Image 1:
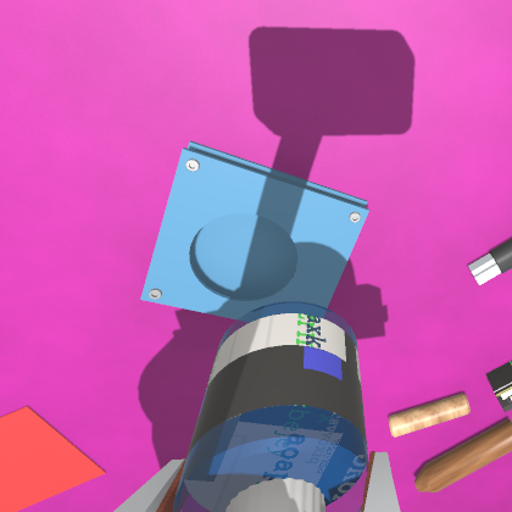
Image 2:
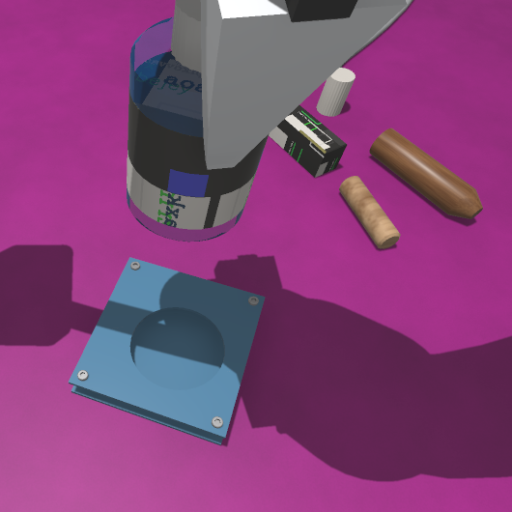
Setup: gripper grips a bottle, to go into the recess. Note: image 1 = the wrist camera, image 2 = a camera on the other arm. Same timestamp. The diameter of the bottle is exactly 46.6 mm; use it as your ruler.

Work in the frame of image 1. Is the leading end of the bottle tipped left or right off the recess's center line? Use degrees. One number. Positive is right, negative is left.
-1

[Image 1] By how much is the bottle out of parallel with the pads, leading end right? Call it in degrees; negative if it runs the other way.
-12

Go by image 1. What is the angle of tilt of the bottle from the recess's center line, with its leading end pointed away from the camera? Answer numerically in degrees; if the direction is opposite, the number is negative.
-2

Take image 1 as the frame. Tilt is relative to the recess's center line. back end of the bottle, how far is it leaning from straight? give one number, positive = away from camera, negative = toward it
+2°

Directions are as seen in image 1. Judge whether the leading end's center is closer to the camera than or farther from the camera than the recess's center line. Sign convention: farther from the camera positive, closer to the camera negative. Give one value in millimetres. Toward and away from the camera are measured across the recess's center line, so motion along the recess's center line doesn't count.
-8.1

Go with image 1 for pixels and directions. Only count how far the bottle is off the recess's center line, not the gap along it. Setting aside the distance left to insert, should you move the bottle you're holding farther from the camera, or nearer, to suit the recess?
Farther

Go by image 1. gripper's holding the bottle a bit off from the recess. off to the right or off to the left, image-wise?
to the right

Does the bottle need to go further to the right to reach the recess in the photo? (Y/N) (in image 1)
N
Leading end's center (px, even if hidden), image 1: (290, 351)
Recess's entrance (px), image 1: (245, 259)
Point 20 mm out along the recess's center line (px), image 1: (238, 281)
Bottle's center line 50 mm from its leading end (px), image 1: (278, 486)
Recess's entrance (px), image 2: (177, 346)
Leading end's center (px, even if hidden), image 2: (184, 201)
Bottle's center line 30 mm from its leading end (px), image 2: (196, 132)
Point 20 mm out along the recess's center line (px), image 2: (181, 326)
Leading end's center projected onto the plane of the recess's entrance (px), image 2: (170, 305)
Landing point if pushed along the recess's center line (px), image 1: (300, 253)

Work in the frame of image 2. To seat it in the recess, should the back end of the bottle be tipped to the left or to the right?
left

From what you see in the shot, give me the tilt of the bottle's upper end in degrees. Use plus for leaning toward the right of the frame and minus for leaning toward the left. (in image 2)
2°

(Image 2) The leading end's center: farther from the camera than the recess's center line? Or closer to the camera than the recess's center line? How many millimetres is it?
Farther, 25.0 mm

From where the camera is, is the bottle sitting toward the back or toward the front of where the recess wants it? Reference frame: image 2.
back
